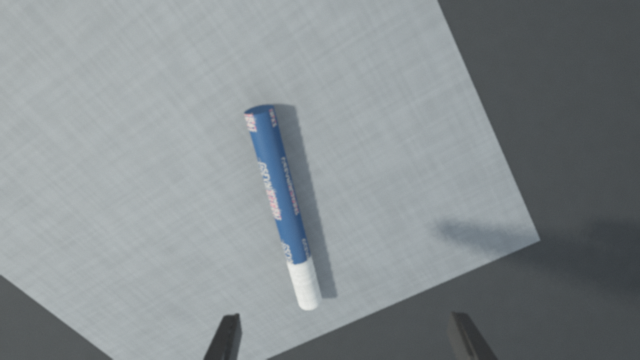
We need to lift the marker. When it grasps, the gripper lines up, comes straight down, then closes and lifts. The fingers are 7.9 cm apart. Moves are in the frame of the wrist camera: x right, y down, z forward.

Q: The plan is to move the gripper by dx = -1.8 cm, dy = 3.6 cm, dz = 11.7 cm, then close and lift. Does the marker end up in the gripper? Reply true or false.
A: false

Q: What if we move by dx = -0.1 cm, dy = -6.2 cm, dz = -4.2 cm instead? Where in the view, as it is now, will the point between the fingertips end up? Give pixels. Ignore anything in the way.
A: [350, 150]

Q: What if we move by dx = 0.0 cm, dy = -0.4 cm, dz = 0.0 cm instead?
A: [344, 311]

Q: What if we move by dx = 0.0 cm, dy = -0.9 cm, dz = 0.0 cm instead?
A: [344, 299]
